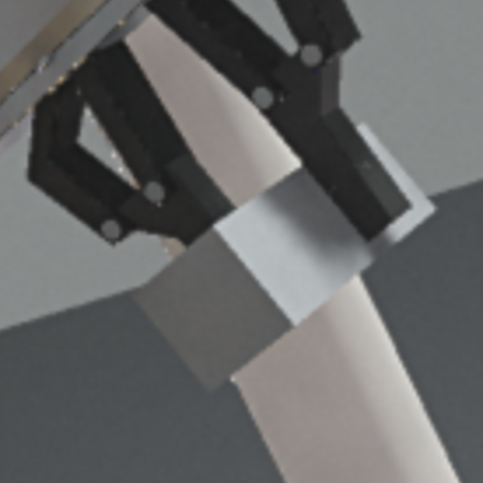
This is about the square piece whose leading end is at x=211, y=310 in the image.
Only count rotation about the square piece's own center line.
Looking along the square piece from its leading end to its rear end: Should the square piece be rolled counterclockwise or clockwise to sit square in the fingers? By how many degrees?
0°

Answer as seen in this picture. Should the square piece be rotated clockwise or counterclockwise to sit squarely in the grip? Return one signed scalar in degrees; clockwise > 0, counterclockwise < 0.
0

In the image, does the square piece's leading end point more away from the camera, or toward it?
Toward
